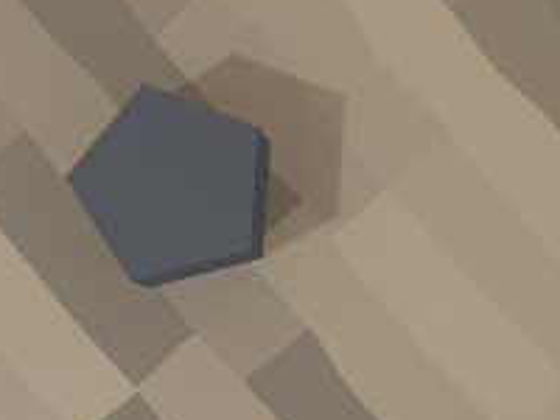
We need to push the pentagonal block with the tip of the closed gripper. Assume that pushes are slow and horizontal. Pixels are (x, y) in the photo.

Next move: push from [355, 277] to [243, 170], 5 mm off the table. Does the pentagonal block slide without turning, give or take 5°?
No.
